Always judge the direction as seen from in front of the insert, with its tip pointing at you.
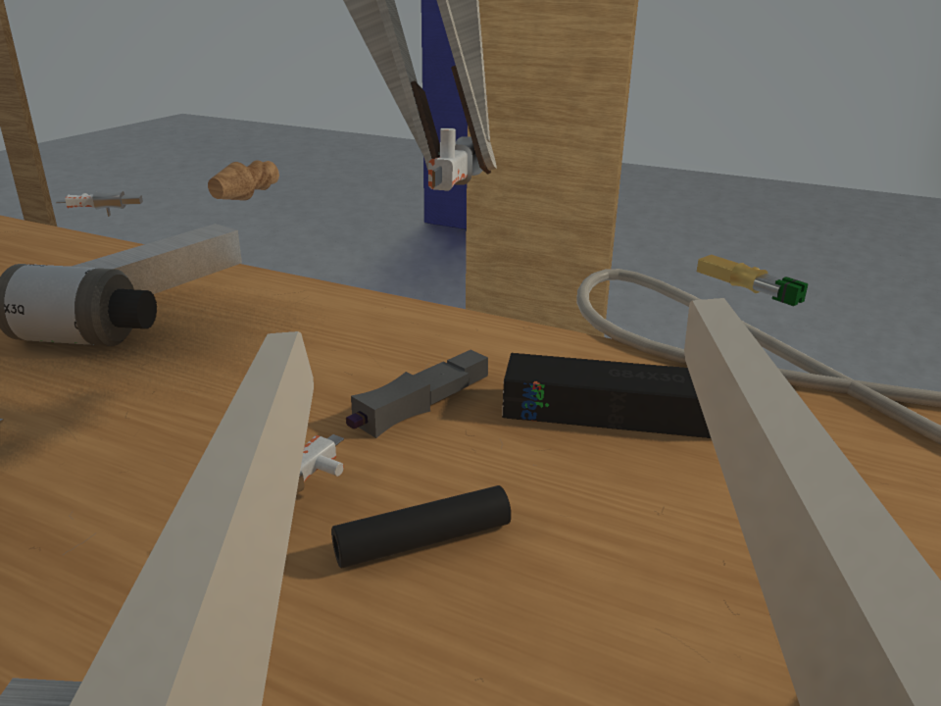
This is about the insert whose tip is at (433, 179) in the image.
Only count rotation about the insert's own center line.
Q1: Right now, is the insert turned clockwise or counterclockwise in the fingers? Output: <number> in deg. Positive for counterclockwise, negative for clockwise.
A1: -21.4
